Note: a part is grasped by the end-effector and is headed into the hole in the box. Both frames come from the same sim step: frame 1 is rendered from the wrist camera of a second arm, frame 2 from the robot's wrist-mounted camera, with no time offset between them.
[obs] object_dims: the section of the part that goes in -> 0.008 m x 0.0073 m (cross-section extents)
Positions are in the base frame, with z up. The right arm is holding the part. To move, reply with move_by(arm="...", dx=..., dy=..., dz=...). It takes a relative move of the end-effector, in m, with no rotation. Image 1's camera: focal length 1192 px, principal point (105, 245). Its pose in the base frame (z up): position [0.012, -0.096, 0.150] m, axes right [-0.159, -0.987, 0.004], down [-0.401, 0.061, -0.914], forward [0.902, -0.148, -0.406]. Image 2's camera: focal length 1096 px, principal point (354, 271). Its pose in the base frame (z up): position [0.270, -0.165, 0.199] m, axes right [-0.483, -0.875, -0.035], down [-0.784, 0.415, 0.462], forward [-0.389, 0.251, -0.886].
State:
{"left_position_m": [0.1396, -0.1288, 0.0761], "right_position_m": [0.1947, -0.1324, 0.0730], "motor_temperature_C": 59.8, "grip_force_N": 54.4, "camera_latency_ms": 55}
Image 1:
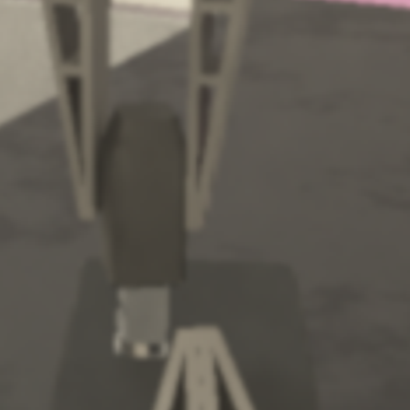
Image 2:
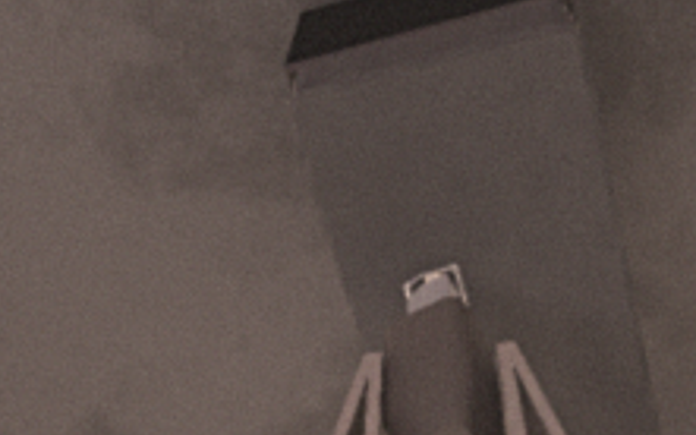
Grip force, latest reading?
54.4 N
